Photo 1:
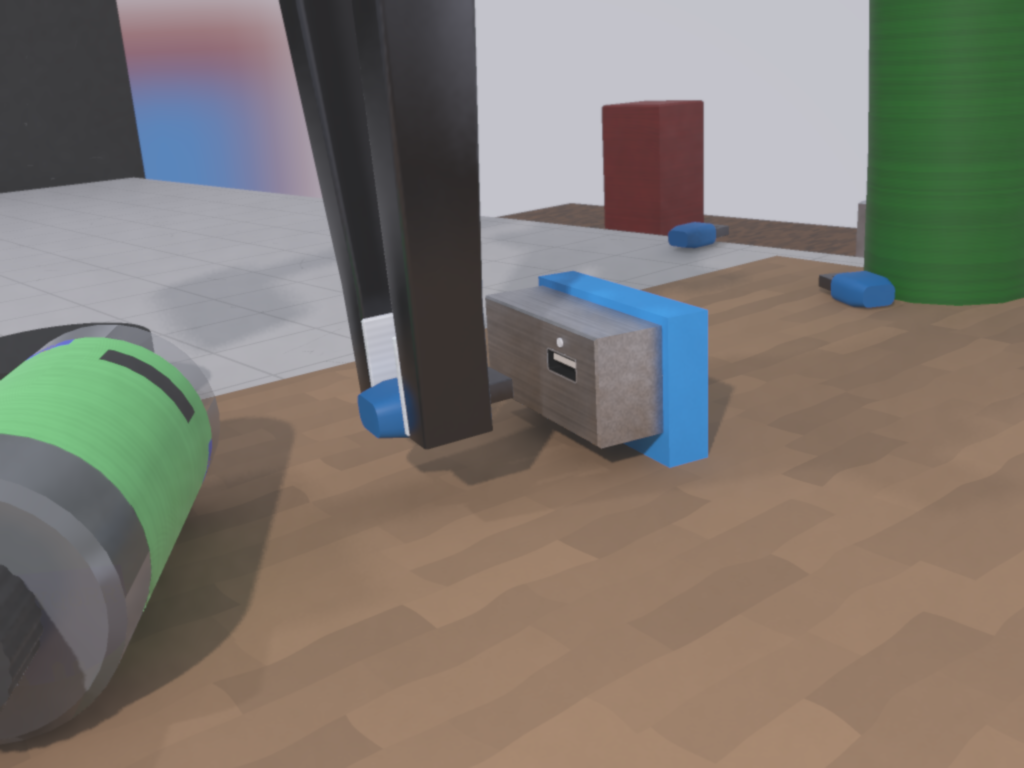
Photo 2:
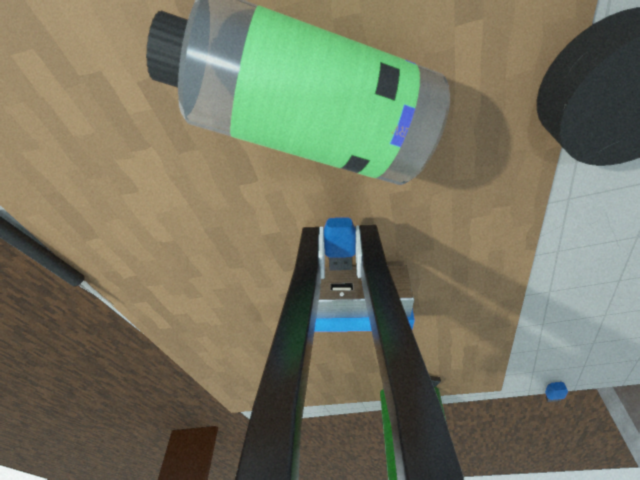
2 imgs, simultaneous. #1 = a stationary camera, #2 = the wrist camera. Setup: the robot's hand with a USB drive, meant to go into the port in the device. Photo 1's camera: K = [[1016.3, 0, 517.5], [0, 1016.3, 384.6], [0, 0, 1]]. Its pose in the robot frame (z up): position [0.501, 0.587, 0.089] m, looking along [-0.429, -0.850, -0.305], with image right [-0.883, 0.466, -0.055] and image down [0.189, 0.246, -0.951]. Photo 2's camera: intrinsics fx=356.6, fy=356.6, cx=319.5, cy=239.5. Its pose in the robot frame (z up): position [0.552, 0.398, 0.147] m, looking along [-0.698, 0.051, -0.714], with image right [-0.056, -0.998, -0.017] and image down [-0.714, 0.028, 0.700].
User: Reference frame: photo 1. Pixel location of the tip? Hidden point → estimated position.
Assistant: (500, 381)

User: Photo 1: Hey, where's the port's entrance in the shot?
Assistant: (561, 365)

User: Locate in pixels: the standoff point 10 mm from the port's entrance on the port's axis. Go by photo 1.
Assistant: (522, 373)

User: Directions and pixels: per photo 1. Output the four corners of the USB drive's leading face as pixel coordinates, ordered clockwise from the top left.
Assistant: (487, 365), (512, 378), (514, 398), (489, 384)

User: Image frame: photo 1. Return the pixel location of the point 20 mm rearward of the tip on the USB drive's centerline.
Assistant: (416, 403)

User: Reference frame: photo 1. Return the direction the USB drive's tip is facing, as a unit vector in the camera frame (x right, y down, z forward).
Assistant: [0.88, -0.23, 0.42]

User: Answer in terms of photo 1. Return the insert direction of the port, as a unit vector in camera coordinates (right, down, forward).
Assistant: [0.88, -0.19, 0.43]

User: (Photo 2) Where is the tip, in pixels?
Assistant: (340, 267)

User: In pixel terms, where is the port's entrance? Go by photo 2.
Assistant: (341, 286)

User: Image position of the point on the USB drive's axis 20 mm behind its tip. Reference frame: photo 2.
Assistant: (339, 239)

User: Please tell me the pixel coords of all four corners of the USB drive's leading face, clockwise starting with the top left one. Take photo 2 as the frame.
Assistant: (329, 264), (351, 264), (352, 270), (329, 270)

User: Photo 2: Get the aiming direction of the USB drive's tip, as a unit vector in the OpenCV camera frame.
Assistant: [0.06, 0.74, 0.66]

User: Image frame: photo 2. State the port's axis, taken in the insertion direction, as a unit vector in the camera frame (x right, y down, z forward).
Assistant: [0.06, 0.71, 0.70]

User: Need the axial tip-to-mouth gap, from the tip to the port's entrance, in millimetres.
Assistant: 15.6

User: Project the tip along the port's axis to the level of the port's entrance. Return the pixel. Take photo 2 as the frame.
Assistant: (341, 285)

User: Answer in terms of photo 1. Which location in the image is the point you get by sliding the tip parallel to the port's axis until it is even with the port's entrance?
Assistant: (562, 368)

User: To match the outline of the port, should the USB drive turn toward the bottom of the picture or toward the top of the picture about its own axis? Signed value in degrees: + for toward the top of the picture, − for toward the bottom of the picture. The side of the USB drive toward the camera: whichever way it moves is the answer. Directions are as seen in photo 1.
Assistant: 0

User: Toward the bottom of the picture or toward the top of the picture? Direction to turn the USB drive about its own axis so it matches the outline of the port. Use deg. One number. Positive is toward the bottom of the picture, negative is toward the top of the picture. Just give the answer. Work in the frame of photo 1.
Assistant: 0

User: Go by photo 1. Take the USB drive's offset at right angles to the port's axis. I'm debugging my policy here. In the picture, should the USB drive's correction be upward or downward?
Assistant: Upward

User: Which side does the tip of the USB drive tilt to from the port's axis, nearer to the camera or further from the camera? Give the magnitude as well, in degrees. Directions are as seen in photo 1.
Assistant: 1 degree nearer

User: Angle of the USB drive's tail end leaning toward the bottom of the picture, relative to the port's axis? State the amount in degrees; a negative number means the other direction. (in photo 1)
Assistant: +3

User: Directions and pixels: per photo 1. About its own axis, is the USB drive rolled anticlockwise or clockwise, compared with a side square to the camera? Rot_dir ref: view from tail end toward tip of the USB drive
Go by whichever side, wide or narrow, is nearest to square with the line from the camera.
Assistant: Clockwise
